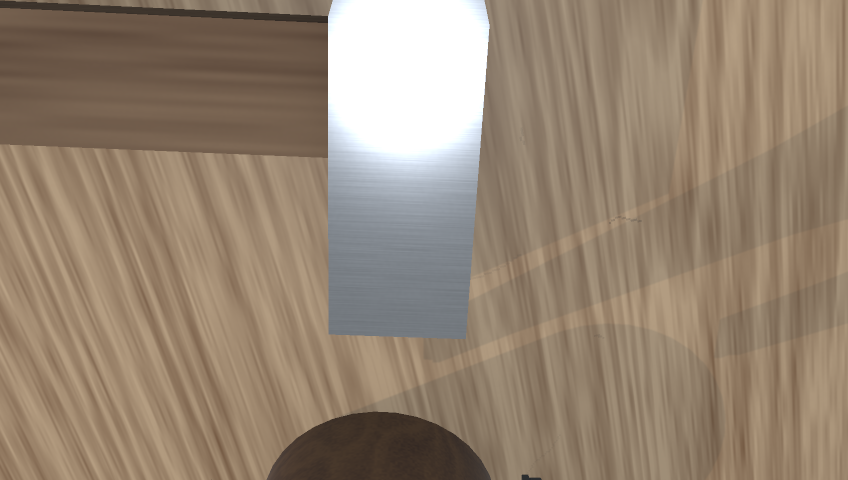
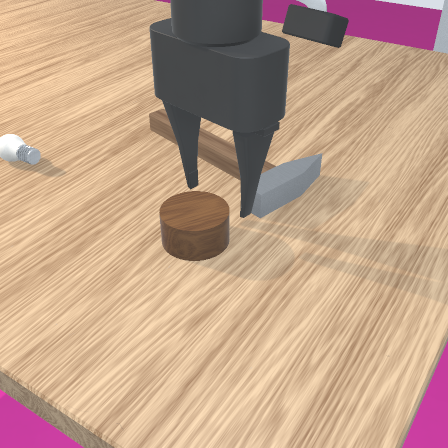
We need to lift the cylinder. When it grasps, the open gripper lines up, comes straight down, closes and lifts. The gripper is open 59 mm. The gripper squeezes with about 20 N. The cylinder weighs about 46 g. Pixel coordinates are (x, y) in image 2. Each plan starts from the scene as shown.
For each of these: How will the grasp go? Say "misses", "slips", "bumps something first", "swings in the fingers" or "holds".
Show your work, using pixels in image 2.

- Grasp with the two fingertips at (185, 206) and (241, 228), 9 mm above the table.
Way in: clear.
The fingers overlap it by 21 mm from their tips.
They meet a corner or a slope.
That's too steep for friction to hold.
Answer: slips

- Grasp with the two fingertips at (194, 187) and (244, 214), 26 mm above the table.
Way in: clear.
The fingers overlap it by 4 mm from their tips.
They meet a corner or a slope.
That's too steep for friction to hold.
Answer: slips
